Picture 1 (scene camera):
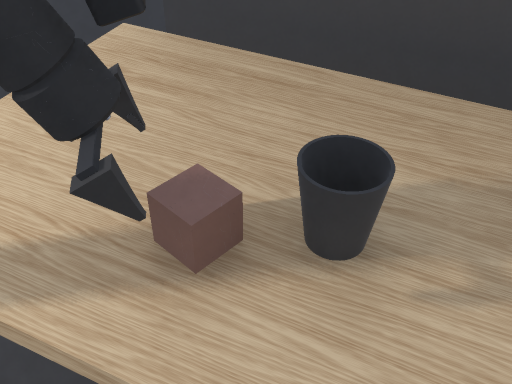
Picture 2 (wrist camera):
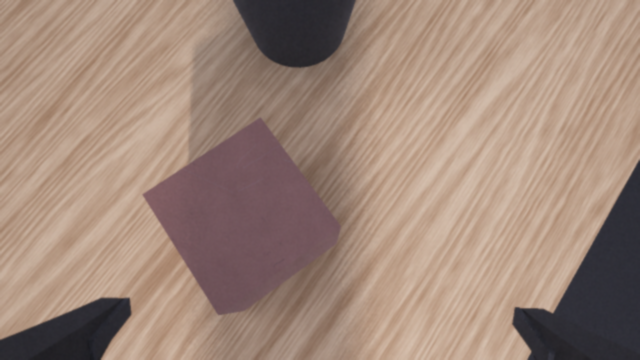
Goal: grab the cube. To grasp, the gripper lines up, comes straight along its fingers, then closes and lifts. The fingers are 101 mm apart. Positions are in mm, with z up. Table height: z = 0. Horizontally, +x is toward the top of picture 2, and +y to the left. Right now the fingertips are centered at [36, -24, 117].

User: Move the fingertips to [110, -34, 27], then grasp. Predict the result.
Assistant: A finger hits the cube on the way in.

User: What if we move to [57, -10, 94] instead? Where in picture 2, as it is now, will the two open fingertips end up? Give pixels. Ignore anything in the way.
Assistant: [127, 239] and [433, 247]
